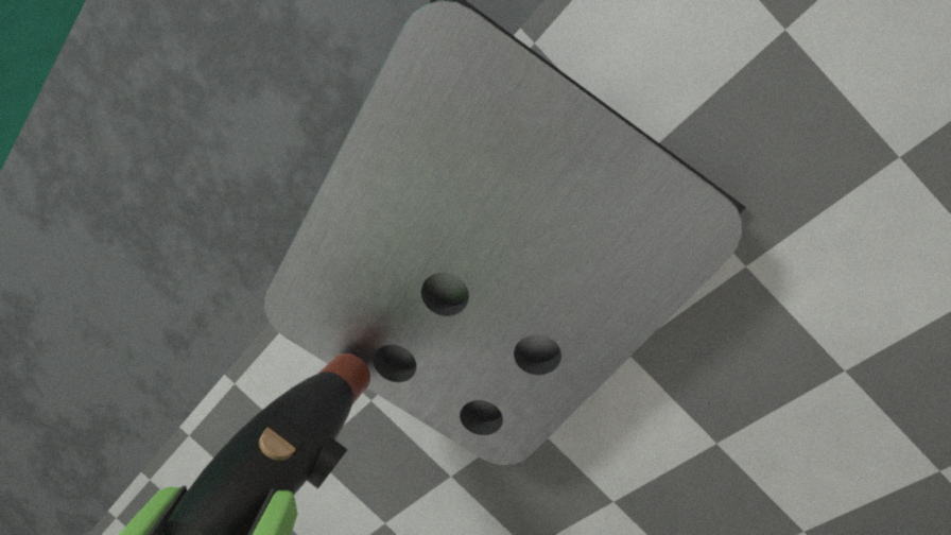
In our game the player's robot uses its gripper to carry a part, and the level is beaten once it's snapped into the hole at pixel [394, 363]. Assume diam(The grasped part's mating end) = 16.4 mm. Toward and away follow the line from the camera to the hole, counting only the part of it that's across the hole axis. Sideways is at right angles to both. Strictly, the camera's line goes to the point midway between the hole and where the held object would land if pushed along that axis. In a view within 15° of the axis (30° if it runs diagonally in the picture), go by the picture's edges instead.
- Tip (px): [351, 371]
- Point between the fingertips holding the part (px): [231, 498]
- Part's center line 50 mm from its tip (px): [257, 473]
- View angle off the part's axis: 47°
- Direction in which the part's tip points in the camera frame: [0.29, -0.37, 0.88]
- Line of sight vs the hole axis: 38°
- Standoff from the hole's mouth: 4.5 mm
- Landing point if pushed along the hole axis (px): [355, 364]
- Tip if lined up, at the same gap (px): [391, 370]
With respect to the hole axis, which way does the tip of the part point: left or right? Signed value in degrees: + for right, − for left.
+8
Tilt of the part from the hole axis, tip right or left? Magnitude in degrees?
Right, 8°
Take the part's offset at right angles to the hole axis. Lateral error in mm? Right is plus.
-12.4 mm
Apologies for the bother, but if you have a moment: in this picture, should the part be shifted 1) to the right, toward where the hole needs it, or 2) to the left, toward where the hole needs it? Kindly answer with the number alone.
1
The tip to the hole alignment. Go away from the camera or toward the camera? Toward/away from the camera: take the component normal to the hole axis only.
Toward
